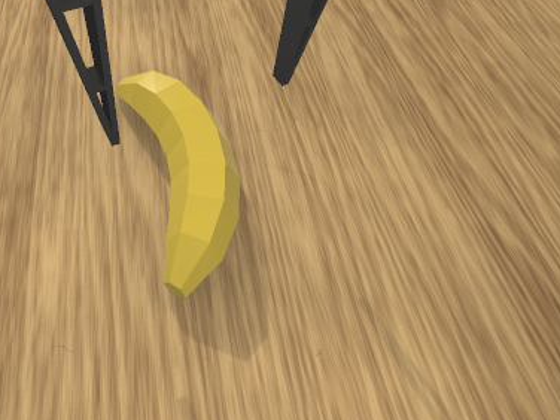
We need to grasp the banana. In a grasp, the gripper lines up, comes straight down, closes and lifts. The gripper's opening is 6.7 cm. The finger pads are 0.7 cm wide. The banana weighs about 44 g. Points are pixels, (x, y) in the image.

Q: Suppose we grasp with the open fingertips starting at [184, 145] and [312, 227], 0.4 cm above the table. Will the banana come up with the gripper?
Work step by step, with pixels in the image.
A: Way in: a finger hits the banana at [180, 120].
Answer: No
